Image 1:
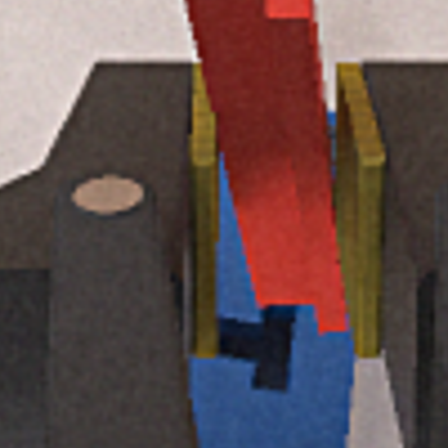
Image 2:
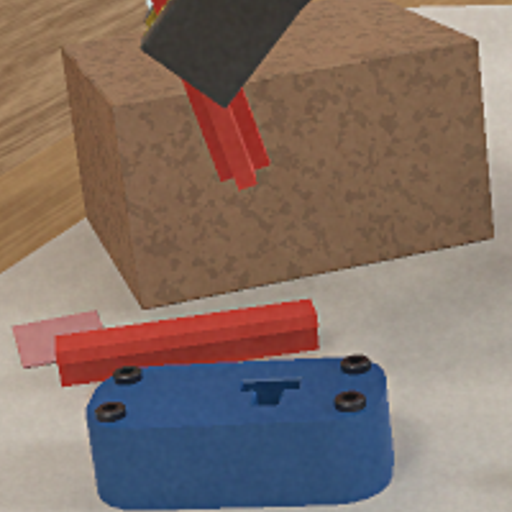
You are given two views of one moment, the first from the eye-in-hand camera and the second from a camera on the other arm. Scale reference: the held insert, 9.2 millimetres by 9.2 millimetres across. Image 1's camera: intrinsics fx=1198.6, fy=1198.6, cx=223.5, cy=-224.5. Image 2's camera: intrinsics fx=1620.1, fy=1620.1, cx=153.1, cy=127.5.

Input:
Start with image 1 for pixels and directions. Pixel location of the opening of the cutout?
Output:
(252, 340)
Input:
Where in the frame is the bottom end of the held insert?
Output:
(301, 288)
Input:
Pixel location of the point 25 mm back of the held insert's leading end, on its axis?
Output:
(280, 169)
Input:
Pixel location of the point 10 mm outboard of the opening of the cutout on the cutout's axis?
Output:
(252, 327)
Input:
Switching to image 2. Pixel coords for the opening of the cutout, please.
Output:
(268, 391)
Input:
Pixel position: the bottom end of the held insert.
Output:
(246, 177)
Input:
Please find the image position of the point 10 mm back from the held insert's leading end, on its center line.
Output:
(227, 126)
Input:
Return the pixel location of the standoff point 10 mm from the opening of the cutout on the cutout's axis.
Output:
(261, 339)
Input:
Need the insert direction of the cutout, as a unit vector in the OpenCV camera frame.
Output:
[0.13, 0.96, 0.26]
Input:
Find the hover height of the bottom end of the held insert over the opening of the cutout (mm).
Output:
38.2
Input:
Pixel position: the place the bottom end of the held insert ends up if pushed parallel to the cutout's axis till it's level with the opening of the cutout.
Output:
(271, 379)
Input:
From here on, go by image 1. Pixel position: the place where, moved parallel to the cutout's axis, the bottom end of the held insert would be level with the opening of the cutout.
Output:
(291, 346)
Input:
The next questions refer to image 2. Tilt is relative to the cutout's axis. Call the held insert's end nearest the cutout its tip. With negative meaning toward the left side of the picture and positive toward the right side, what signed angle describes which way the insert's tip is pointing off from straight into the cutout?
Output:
+13°
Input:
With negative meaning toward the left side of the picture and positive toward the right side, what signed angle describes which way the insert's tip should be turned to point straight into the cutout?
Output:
-13°
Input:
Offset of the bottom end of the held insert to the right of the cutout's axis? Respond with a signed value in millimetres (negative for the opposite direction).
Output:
0.8
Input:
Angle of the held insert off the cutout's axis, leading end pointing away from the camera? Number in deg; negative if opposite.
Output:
6
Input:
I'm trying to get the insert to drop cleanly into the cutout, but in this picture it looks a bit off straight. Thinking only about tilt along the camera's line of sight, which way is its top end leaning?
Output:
Toward the camera
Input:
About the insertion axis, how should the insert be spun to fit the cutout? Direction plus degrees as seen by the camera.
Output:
CW 9°
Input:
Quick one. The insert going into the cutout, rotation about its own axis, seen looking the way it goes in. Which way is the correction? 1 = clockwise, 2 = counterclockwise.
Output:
1
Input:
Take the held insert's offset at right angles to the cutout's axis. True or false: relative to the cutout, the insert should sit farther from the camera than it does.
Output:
False
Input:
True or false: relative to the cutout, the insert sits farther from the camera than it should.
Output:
True
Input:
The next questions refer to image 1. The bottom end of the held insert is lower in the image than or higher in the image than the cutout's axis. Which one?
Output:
lower
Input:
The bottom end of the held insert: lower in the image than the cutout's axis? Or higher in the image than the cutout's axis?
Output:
lower
